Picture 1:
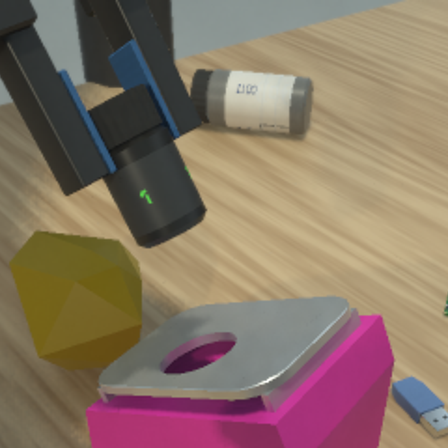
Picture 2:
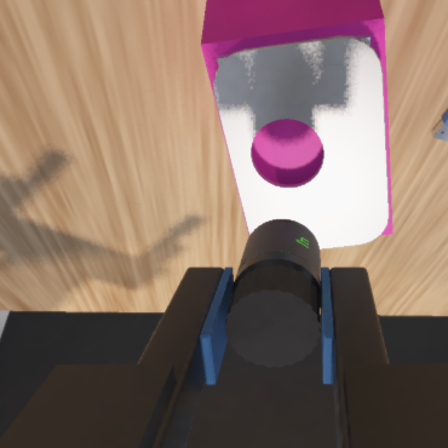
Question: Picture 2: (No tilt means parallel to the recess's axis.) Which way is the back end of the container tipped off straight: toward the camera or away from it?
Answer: The back end is tipped toward the camera.
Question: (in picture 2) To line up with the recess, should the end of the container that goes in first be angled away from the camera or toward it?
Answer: toward
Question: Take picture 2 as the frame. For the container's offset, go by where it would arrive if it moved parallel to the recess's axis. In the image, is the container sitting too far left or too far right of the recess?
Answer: Right
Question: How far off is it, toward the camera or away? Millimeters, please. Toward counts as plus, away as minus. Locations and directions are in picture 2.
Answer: -15.3 mm
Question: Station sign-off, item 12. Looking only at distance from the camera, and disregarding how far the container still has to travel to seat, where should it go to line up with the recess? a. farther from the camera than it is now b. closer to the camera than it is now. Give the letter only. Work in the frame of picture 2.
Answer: b
